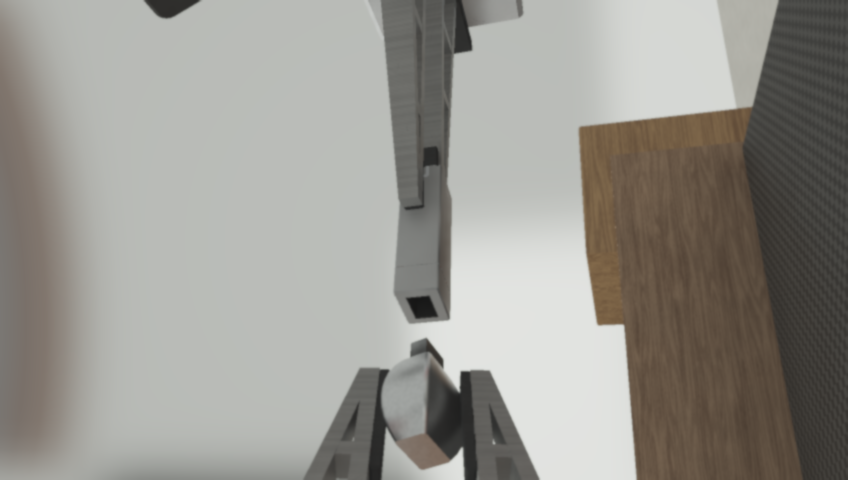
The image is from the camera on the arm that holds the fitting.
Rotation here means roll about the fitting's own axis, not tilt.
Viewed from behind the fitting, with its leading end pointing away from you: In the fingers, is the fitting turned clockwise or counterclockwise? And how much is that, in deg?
counterclockwise, 30 deg

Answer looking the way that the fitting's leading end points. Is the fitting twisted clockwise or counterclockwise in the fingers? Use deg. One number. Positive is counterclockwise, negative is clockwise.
30
